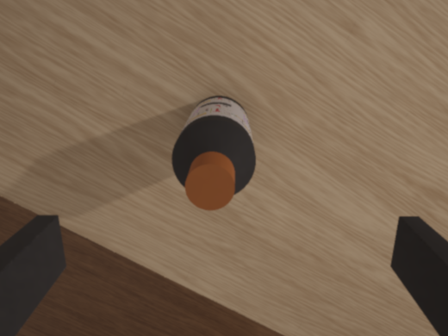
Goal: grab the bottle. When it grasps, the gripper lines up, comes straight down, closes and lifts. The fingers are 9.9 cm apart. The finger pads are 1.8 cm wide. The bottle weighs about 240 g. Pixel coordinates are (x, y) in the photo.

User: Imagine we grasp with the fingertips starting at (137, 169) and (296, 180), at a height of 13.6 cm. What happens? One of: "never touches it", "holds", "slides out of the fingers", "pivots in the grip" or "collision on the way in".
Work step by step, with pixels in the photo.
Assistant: Way in: clear.
The fingers overlap it by 2.4 cm from their tips.
Width at the pads: 2.7 cm
Once gripped, the pads press on it head-on.
Weight: about 240 g
Center of mass: (216, 143), 0.1 cm horizontally from the middle of where it's gripped
The pads can hold that.
Answer: holds
